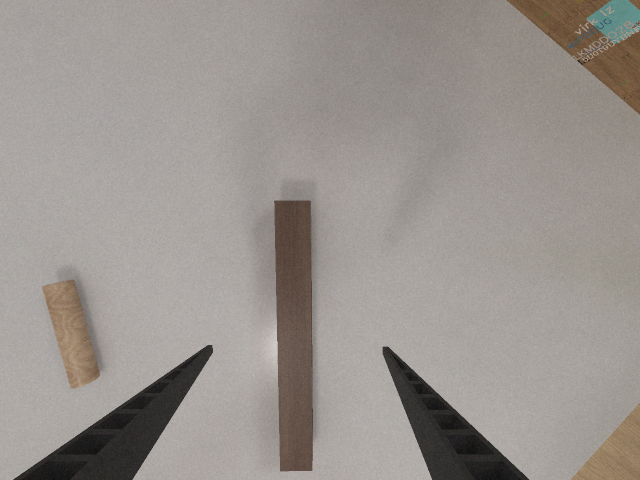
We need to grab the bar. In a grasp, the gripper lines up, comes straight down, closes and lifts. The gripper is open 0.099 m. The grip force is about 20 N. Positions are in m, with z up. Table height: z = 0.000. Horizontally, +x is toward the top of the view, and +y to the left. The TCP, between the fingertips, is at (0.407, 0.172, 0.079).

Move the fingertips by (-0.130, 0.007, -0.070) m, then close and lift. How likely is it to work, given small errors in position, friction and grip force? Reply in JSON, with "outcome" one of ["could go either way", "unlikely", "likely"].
{"outcome": "likely"}
